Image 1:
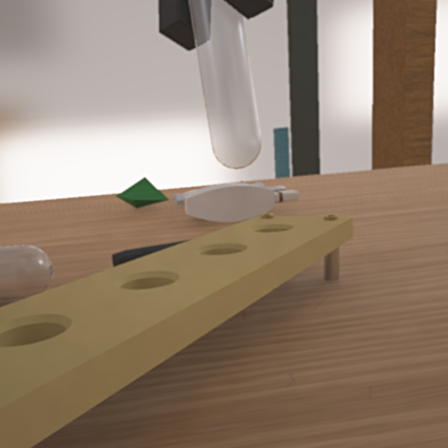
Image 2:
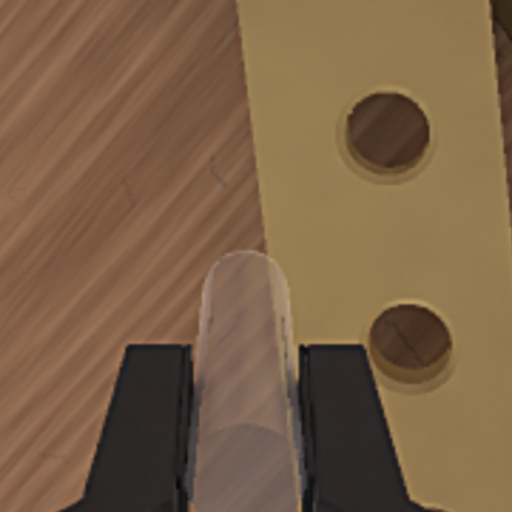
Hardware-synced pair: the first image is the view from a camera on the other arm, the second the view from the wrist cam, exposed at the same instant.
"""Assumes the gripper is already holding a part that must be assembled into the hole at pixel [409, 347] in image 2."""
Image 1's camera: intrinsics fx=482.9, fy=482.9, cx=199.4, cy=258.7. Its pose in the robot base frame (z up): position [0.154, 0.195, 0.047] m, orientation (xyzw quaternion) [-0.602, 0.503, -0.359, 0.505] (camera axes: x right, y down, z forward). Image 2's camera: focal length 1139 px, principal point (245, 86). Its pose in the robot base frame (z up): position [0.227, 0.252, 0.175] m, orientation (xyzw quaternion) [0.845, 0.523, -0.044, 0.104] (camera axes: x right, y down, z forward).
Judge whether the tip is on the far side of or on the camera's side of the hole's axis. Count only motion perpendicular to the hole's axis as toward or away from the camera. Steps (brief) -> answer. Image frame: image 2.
Image 2: tip at (245, 277), hole at (409, 347)
Image 1: tip at (240, 168), hole at (221, 248)
Let g be the gap along the axis, d the offset away from image 2's camera, and s the offset to the right in image 2
s ≈ -22.9 mm
In image 2 it looks -5.2 mm out along the axis: 0.35 g + 0.92 d + 0.19 s = -5.2
In image 1 it looks 16.1 mm out along the axis: 0.98 g + 0.12 d + 0.18 s = 16.1
Solving: g = 21.8 mm, d = -9.2 mm
=> Camera's side

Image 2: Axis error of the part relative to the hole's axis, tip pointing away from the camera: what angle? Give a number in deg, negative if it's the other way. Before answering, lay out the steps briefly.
If it were straight, the part would be seen about 20° from end-on
It's seen about 22° from end-on
Its rear end leans 22 - 20 = 2° away from the camera, so its tip points towards the camera
=> -2
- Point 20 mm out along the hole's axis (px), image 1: (215, 172)
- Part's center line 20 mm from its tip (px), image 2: (245, 349)
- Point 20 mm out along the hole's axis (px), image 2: (402, 404)
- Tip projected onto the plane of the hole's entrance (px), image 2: (273, 231)
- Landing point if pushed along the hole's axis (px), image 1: (245, 271)
